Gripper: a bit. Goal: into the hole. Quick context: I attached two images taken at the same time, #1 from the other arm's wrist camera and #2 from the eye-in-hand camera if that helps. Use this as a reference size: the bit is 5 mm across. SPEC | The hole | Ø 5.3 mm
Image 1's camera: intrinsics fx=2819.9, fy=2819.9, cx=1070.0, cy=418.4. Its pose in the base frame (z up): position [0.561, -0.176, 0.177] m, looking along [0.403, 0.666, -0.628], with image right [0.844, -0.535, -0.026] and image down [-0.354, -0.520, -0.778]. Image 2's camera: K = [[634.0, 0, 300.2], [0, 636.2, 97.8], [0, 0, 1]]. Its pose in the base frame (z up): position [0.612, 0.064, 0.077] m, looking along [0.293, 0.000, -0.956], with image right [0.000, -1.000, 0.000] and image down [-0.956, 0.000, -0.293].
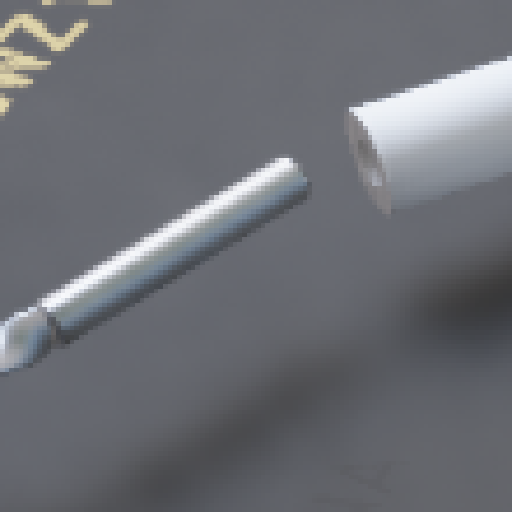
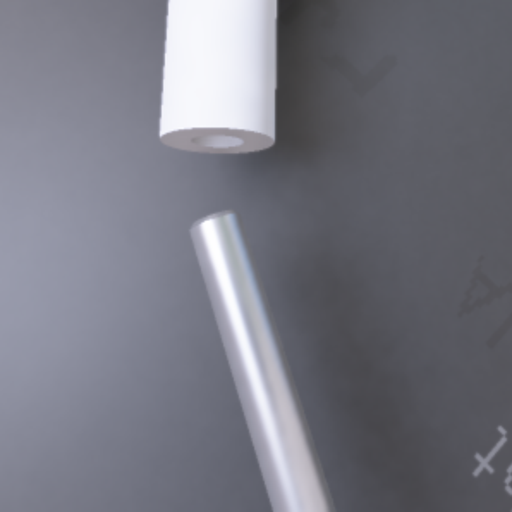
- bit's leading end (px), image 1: (296,176)
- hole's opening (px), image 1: (368,163)
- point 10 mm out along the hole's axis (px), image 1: (276,193)
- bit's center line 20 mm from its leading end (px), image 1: (138,271)
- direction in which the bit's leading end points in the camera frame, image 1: [0.62, -0.52, 0.59]
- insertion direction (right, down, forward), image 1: [0.84, -0.35, 0.40]
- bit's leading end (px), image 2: (213,217)
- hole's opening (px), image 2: (217,141)
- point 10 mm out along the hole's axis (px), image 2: (213,243)
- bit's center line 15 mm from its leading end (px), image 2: (263,378)
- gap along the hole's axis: 8 mm
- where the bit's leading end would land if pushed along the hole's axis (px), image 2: (216,138)
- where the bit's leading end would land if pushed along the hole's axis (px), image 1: (366,153)
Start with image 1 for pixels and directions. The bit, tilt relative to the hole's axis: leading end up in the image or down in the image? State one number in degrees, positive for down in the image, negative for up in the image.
-11
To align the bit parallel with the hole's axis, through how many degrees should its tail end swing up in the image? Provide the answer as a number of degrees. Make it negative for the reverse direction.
11
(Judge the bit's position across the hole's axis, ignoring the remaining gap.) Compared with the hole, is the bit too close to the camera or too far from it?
Too close
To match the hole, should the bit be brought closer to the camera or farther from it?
Farther
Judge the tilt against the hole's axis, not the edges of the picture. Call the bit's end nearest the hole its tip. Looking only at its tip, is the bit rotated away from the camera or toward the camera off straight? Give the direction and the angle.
Away from the camera, 16°
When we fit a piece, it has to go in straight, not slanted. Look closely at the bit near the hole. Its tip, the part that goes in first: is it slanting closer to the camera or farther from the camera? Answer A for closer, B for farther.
B
